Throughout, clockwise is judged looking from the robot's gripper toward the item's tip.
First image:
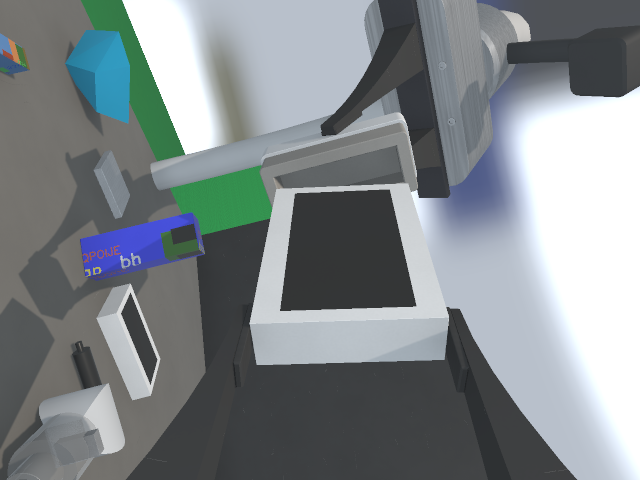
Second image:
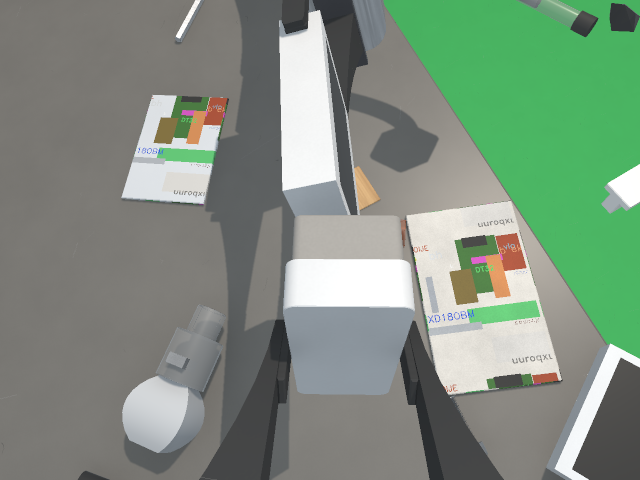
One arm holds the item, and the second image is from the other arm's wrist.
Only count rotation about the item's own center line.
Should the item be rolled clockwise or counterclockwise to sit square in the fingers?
clockwise
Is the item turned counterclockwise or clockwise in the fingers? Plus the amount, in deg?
3° counterclockwise
